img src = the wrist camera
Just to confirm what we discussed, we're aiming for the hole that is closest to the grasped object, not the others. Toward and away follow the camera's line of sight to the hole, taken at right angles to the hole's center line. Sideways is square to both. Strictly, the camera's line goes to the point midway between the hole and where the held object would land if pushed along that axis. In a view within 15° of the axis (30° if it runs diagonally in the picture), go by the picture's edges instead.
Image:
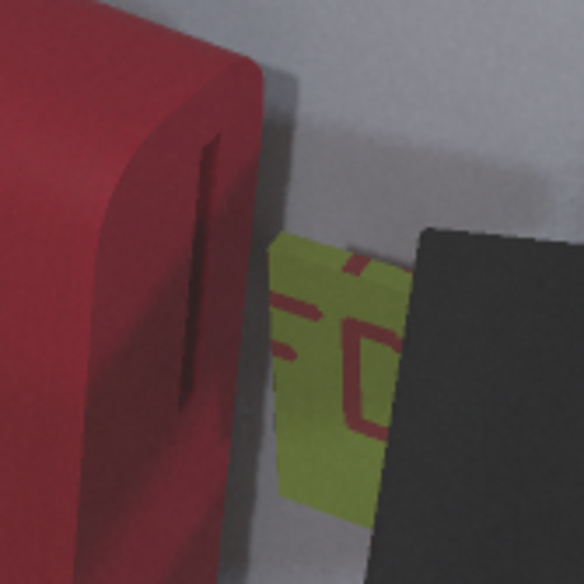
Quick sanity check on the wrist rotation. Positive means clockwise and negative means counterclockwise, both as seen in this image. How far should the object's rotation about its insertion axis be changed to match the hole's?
5°

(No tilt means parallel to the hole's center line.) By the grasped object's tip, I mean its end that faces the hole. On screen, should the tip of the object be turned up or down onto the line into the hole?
up

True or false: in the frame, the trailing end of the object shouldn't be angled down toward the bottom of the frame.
False

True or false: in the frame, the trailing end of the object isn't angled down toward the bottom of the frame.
True

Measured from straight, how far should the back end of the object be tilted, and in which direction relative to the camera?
4°, away from the camera

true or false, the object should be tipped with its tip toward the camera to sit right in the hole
true

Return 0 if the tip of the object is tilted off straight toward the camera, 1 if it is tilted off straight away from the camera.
1

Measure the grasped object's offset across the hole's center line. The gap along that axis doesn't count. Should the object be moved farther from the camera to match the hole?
No

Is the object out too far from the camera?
Yes

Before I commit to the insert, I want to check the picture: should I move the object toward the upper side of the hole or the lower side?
Move it toward the upper side in the picture.
